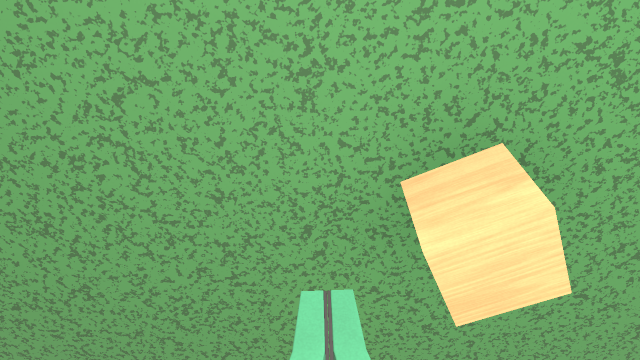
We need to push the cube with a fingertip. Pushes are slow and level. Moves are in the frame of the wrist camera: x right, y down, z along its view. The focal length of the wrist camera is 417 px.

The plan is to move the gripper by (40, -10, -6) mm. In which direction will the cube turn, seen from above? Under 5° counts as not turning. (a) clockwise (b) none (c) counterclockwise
b

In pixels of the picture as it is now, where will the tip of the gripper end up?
(451, 275)

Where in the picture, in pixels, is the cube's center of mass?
(479, 233)

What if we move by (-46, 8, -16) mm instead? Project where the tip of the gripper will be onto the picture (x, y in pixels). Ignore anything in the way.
(172, 343)

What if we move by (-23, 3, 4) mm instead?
(260, 305)

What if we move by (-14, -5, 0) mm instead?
(286, 286)

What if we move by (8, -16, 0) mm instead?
(351, 253)
